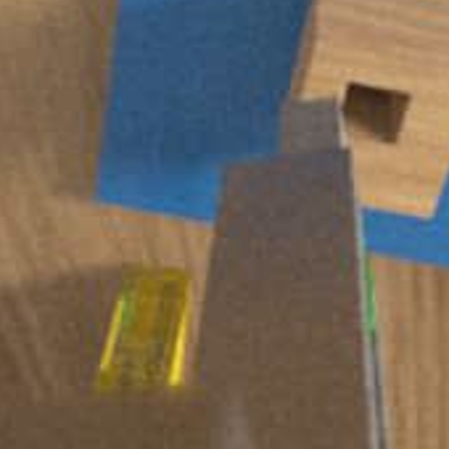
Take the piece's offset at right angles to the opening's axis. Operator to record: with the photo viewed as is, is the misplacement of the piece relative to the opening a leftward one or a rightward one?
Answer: Leftward
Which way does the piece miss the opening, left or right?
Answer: left
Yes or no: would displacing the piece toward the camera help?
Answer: No
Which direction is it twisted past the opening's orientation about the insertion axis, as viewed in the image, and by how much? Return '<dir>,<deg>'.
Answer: counterclockwise,21
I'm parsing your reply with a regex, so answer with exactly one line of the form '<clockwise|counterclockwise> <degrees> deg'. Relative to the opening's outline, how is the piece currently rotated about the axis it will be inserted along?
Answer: counterclockwise 21 deg
